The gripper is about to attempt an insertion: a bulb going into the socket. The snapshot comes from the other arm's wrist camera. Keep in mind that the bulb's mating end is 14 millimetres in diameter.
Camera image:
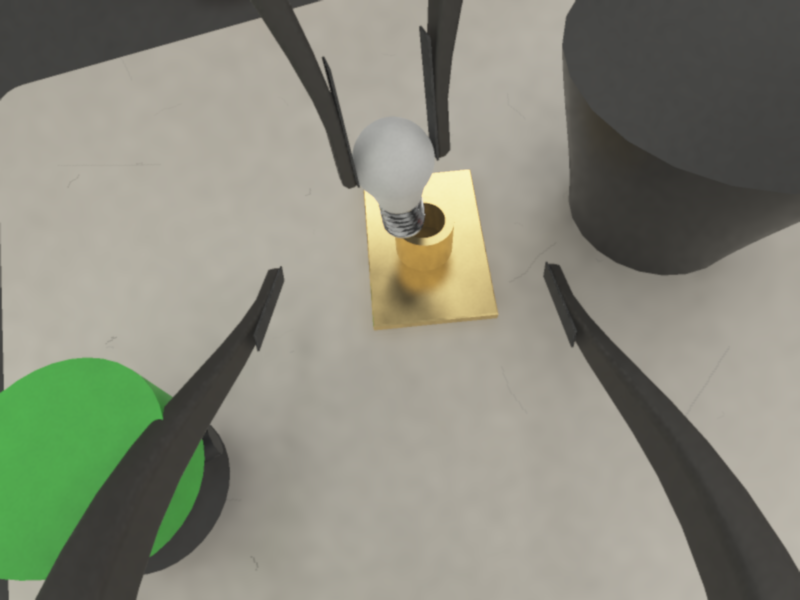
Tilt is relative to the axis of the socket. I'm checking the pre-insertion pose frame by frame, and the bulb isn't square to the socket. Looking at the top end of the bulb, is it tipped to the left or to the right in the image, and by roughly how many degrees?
To the left, about 3°
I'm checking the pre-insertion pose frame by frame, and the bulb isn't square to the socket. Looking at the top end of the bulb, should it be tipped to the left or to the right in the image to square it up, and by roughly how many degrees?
To the right, about 3°
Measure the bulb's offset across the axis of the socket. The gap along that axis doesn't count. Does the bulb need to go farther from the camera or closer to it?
Farther from the camera, by 3 mm.
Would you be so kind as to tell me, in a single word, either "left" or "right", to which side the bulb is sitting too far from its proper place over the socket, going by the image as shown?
left
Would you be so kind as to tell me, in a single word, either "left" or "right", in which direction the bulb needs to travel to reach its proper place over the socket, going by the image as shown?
right
